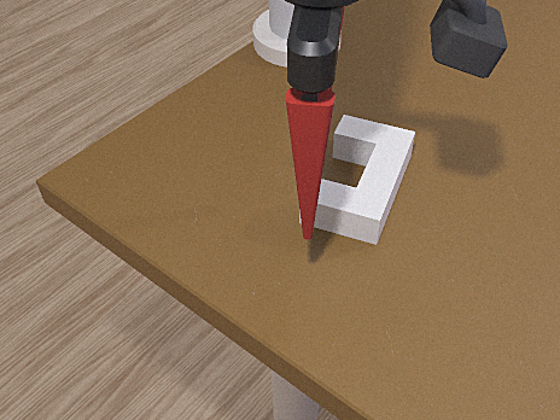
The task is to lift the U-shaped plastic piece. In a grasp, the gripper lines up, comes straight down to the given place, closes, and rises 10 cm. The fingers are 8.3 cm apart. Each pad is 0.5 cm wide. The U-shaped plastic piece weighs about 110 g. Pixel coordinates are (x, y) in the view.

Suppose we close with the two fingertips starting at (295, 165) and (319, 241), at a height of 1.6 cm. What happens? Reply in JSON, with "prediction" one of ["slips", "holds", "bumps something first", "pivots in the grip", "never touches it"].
{"prediction": "slips"}
